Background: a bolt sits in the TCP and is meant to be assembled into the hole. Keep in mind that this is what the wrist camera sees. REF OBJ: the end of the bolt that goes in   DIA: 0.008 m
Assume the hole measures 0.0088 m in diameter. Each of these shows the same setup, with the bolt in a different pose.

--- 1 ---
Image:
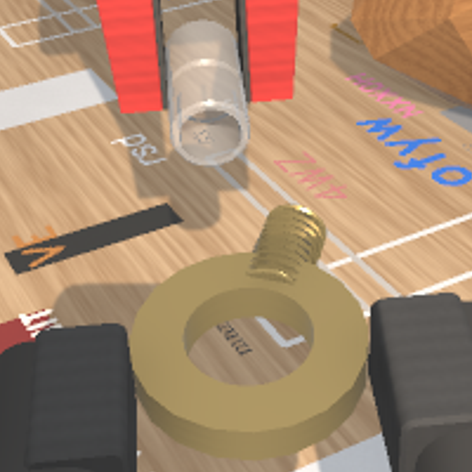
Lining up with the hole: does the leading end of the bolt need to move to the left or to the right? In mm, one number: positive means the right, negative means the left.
-9.4

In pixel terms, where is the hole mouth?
[210, 135]

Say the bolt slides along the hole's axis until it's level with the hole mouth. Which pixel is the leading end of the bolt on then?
[277, 127]

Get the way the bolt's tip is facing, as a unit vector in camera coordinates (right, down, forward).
[0.30, -0.57, 0.76]

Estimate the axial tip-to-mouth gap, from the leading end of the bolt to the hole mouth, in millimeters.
21.3

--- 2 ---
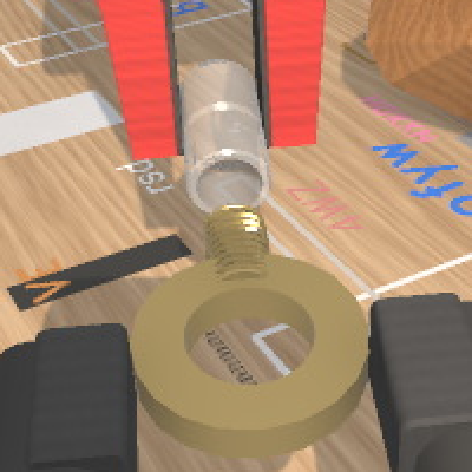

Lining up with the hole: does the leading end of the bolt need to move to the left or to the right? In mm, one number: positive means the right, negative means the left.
0.0

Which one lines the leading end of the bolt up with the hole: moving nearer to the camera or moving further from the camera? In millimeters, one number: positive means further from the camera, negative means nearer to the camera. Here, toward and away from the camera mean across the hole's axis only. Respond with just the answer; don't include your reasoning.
0.0

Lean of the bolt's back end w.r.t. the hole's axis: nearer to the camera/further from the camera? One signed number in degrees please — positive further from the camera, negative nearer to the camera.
0

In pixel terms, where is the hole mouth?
[229, 185]

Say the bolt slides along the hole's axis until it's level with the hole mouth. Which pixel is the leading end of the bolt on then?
[229, 185]

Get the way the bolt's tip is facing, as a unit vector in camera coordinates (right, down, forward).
[-0.07, -0.57, 0.82]

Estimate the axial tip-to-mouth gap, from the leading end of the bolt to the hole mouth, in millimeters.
8.1

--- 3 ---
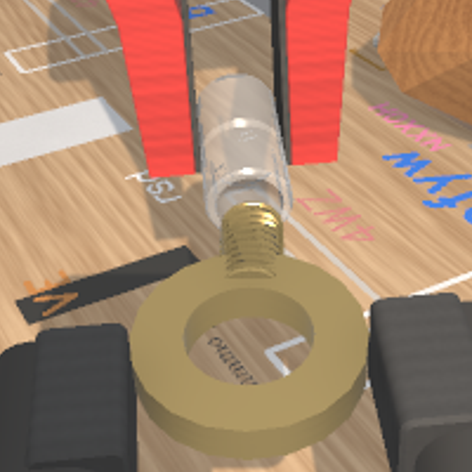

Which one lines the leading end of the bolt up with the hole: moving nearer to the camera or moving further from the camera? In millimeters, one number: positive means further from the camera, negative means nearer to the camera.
-0.2

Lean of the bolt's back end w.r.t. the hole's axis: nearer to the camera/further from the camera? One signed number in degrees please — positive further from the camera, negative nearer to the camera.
0

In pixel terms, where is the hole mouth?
[249, 205]

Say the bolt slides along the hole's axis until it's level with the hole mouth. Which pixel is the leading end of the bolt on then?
[249, 206]

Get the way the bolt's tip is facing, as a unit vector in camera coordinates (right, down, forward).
[0.04, -0.59, 0.81]

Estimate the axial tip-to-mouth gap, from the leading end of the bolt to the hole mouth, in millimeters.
3.3

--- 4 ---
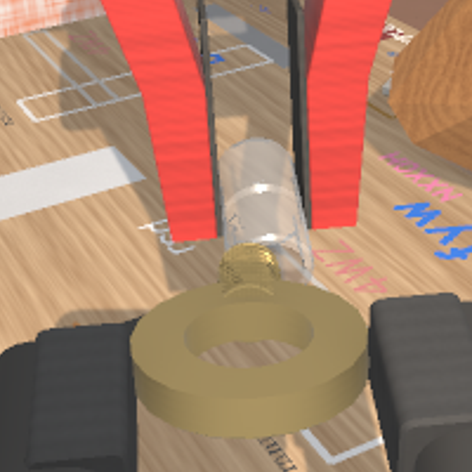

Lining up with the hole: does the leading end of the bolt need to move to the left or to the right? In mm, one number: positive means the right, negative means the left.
2.8

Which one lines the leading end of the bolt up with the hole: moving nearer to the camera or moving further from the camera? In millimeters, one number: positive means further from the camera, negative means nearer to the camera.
1.8

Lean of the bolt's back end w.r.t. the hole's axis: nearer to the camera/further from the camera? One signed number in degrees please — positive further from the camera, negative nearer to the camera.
-15

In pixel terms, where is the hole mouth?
[271, 270]

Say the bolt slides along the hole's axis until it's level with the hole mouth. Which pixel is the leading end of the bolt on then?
[248, 263]

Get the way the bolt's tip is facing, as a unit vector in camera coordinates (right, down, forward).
[0.02, -0.31, 0.95]

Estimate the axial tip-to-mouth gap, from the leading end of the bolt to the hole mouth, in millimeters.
1.1

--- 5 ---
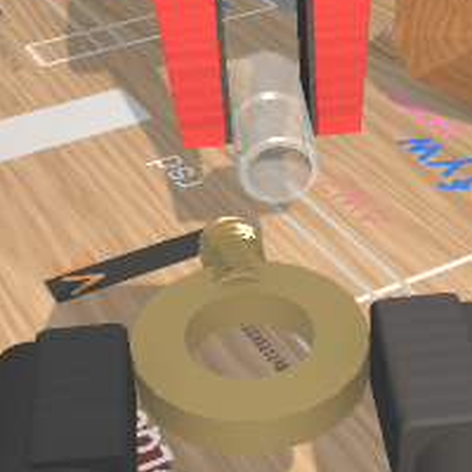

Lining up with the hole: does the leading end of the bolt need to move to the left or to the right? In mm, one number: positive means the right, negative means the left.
7.8

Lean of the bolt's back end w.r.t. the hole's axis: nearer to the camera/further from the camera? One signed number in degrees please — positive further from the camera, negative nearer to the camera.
-5

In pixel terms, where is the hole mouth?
[279, 172]

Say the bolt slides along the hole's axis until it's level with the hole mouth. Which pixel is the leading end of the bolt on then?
[222, 179]

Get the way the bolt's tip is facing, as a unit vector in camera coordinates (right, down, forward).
[-0.11, -0.49, 0.87]

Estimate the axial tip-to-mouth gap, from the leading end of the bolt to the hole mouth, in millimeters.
12.4

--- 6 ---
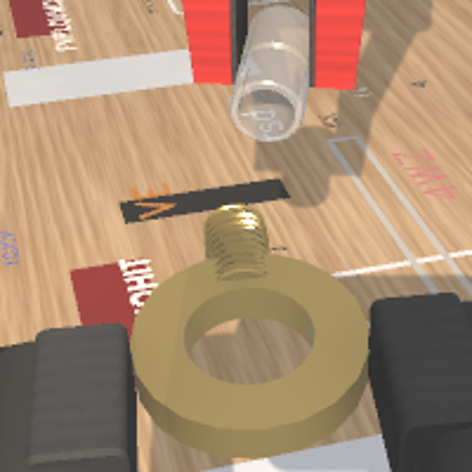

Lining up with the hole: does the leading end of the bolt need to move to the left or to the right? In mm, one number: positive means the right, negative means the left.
1.0

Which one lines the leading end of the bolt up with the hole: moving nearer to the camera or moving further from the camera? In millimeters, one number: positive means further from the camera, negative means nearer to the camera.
4.4

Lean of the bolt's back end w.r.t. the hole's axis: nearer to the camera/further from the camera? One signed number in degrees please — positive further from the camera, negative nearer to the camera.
-3

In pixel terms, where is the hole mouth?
[266, 113]

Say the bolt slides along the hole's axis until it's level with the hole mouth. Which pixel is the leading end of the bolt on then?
[264, 88]

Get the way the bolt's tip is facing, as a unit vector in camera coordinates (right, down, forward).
[-0.07, -0.57, 0.82]

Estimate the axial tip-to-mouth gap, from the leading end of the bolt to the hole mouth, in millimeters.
30.7

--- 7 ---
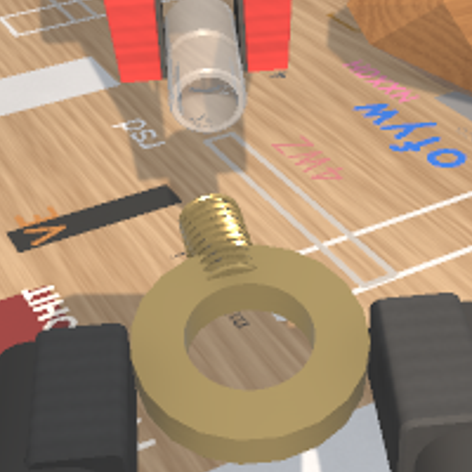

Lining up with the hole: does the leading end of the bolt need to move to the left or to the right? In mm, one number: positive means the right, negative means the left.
1.5

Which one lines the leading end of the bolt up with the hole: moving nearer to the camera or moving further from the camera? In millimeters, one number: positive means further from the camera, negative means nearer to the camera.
1.7

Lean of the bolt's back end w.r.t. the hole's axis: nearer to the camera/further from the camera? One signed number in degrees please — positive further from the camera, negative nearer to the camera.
7

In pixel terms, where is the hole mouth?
[208, 102]

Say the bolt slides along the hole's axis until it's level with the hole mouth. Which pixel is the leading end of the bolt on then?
[196, 94]

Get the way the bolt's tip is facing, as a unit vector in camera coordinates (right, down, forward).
[-0.23, -0.64, 0.73]

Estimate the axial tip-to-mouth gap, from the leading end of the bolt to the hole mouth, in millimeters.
26.9

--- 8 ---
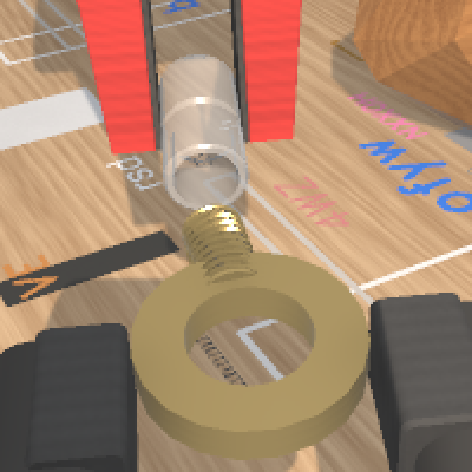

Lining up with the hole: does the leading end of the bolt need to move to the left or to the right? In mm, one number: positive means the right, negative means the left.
-0.1

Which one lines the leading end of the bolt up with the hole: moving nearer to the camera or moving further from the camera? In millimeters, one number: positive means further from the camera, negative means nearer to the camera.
0.0

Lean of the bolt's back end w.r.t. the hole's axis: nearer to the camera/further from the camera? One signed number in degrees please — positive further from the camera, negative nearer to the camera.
1

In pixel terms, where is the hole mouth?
[206, 179]

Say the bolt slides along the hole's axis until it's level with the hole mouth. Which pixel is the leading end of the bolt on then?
[207, 179]

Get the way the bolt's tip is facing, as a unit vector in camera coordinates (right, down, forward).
[-0.21, -0.57, 0.80]

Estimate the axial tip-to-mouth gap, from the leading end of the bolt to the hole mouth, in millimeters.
9.6
